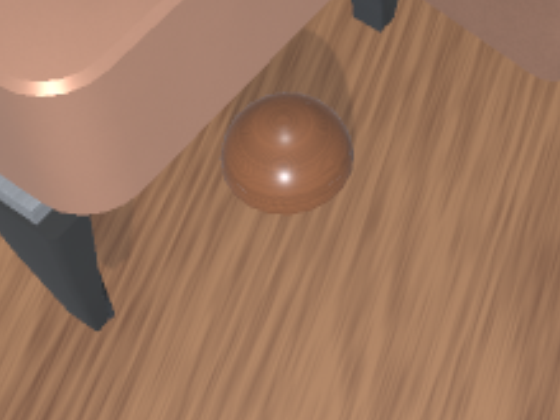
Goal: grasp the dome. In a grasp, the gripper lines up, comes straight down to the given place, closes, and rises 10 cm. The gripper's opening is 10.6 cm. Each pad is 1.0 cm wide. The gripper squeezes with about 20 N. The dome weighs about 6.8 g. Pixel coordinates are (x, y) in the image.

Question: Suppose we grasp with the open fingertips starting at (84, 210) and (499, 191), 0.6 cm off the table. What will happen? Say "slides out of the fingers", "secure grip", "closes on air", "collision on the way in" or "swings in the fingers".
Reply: slides out of the fingers
